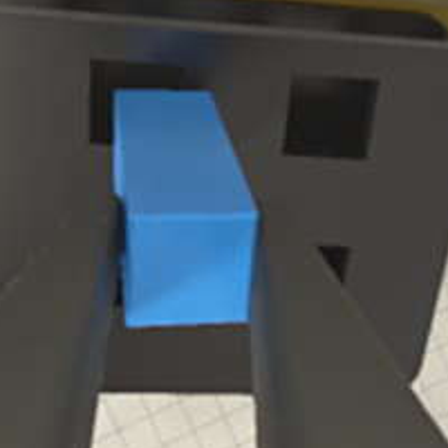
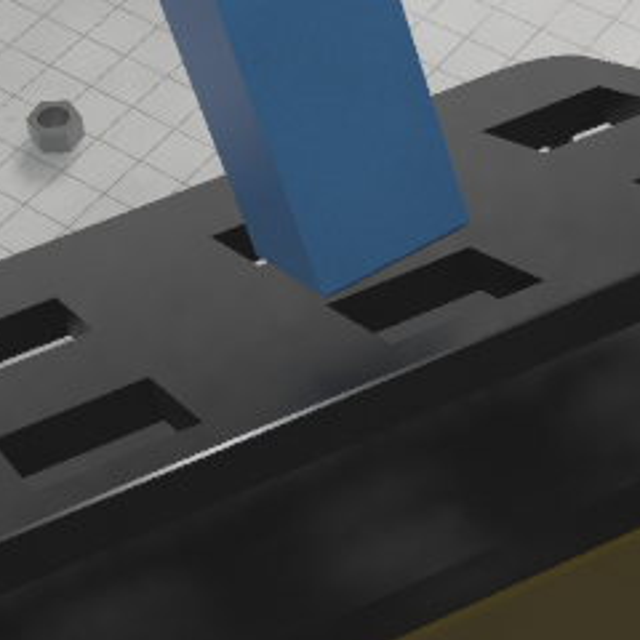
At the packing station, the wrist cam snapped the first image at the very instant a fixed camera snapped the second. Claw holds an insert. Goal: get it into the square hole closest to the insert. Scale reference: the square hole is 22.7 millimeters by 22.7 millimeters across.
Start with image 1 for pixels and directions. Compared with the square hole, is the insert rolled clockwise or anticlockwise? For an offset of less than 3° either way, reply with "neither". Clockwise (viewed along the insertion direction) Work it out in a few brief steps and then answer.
Across its tip, its midline runs from [118, 133] to [203, 133]
Matched to the square hole, that would run from [118, 132] to [203, 134]
So it's rolled about 1° anticlockwise
Final answer: neither

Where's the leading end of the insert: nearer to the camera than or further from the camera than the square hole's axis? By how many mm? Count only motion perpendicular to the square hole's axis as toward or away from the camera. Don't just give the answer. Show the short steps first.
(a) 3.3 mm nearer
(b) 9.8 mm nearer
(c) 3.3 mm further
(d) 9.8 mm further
Image 1: tip at [161, 133], square hole at [135, 105]
Image 2: tip at [362, 243], square hole at [432, 293]
Let g be the gap along the axis, d the offset away from image 1's camera, and s the offset to the right in image 1
s ≈ 6.6 mm
In image 1 it looks 6.1 mm out along the axis: 0.38 g + 0.92 d - 0.04 s = 6.1
In image 2 it looks 8.5 mm out along the axis: 0.94 g + 0.31 d - 0.11 s = 8.5
Solving: g = 8.7 mm, d = 3.3 mm
Final answer: c

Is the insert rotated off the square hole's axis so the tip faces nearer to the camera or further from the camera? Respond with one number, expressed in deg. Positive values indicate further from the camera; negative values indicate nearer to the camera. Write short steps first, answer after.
If it were straight, the insert would be seen about 24° from end-on
It's seen about 22° from end-on
Its tail end leans 24 - 22 = 2° nearer to the camera, so its tip points further from the camera
Final answer: 2
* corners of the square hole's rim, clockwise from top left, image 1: [89, 58], [184, 65], [178, 149], [88, 144]
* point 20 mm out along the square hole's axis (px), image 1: [132, 139]
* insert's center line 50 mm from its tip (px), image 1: [182, 230]
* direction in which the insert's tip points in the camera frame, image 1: [-0.21, -0.41, 0.89]
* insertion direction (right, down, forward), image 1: [-0.11, -0.46, 0.88]
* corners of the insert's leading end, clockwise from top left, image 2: [265, 259], [394, 193], [464, 227], [328, 298]
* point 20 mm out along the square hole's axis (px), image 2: [395, 149]
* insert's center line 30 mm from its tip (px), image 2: [286, 27]
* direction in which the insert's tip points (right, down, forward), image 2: [0.31, 0.78, 0.54]
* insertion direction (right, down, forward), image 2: [0.25, 0.84, 0.48]
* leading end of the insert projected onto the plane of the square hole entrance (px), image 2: [379, 305]
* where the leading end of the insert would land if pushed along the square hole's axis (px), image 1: [161, 119]
